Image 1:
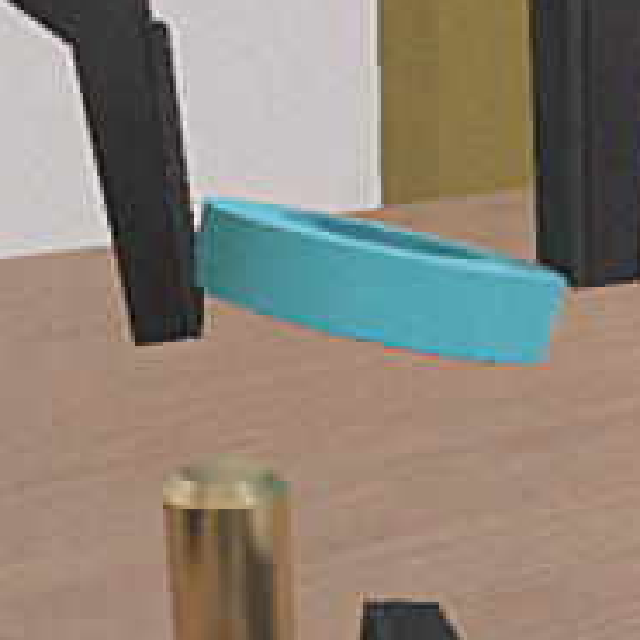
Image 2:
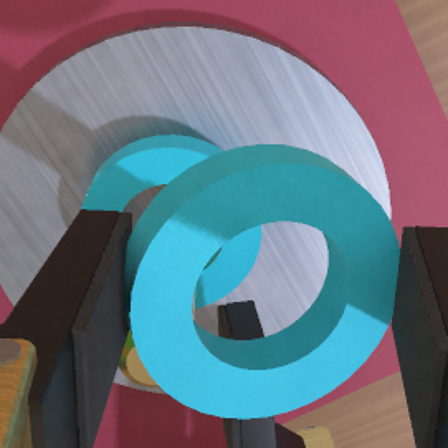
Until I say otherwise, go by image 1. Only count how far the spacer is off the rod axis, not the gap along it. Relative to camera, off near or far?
Far
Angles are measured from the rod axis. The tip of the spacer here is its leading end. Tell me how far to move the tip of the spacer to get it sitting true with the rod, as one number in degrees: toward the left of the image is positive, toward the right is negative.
-15°
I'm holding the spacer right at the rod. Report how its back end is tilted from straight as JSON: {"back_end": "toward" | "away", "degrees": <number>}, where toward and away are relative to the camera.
{"back_end": "away", "degrees": 2}
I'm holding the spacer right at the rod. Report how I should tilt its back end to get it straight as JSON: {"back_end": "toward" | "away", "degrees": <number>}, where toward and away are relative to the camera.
{"back_end": "toward", "degrees": 2}
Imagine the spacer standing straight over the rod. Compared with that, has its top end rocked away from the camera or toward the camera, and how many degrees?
Away from the camera, 2 degrees.
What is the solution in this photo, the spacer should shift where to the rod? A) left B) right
A
